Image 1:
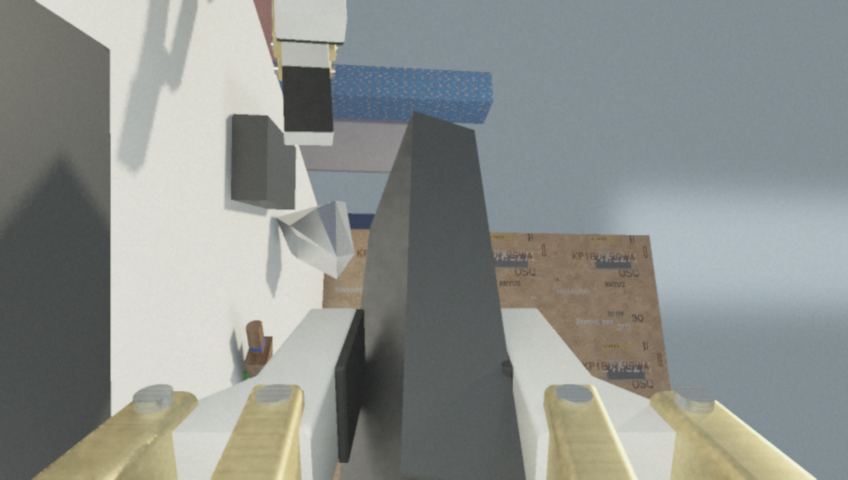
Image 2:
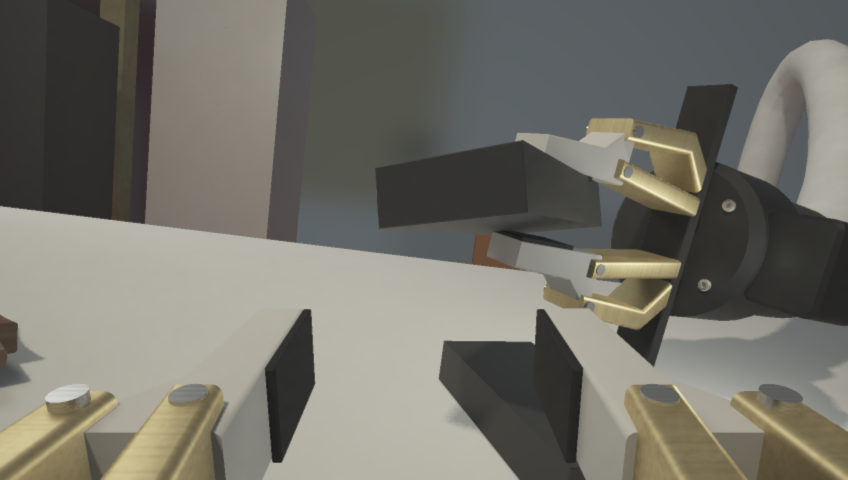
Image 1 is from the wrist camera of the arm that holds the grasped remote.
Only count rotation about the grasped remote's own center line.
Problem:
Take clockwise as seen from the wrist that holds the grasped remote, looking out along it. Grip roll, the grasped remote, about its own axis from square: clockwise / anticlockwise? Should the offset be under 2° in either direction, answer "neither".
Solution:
clockwise
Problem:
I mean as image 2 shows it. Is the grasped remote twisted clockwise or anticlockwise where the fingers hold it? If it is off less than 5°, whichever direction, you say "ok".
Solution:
anticlockwise
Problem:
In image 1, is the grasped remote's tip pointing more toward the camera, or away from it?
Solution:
away
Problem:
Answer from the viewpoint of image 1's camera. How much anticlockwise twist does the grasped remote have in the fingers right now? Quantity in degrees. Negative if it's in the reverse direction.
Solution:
-19
